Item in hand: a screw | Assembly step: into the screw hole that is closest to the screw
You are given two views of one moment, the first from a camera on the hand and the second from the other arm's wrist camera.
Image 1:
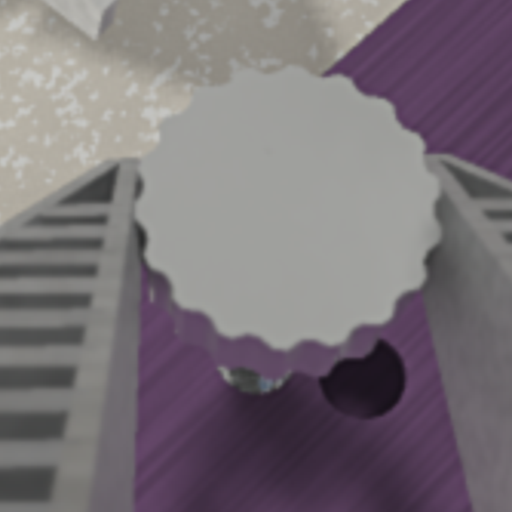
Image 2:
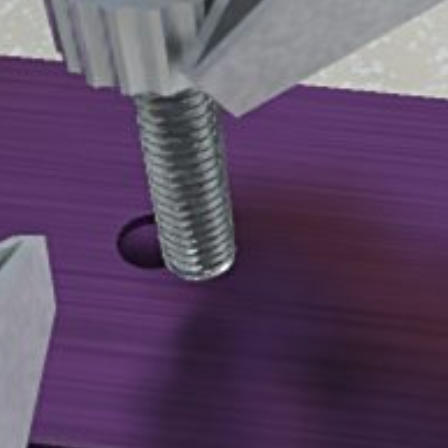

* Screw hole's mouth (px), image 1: (362,375)
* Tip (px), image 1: (255,353)
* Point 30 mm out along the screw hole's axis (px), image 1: (382,301)
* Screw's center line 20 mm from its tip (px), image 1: (266,300)
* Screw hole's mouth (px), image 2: (153,241)
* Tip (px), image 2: (200,255)
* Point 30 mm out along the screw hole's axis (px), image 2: (133,83)
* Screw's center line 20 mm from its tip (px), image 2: (182,140)
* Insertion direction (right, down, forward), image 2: [-0.02, 0.61, 0.79]
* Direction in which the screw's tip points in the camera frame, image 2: [0.05, 0.66, 0.75]
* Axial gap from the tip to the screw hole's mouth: 9.3 mm
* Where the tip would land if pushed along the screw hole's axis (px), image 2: (202,297)
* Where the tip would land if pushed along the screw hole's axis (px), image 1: (257,372)
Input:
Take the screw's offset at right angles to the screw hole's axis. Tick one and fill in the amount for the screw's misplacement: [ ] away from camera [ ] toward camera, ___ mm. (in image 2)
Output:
Toward camera, 11.6 mm
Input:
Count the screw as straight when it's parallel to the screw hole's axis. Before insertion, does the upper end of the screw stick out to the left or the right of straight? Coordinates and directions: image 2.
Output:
left
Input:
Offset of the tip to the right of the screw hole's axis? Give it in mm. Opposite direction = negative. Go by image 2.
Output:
+6.4
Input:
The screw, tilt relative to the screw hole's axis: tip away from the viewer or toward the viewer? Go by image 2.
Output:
Toward
